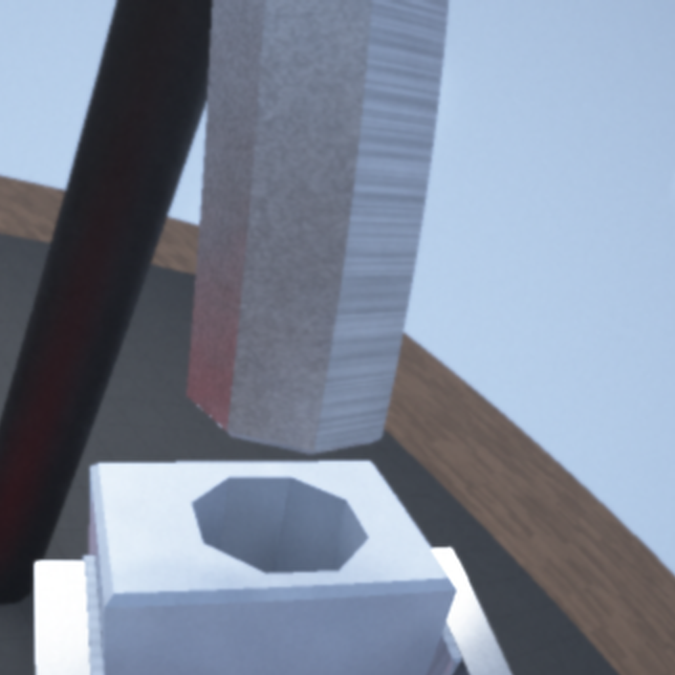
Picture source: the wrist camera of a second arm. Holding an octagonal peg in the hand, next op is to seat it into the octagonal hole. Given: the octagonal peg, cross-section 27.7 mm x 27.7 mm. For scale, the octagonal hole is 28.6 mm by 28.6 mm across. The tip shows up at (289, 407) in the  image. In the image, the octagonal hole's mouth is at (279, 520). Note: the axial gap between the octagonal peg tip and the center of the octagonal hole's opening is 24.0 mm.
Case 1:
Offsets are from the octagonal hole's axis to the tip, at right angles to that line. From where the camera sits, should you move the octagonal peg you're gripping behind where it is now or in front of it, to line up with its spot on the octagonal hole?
Behind
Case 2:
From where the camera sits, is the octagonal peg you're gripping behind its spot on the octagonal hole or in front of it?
In front
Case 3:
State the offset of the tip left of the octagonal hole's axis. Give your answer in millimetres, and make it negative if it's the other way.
+1
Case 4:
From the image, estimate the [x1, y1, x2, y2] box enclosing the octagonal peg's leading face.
[198, 371, 376, 452]
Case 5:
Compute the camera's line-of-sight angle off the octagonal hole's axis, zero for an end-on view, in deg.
57
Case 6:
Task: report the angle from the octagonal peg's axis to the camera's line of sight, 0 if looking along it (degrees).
66
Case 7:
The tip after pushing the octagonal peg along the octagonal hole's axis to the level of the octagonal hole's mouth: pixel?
(267, 543)
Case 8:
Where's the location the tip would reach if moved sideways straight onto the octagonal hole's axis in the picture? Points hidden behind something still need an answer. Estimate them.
(301, 389)
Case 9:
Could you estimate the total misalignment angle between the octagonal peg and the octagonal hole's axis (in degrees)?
0
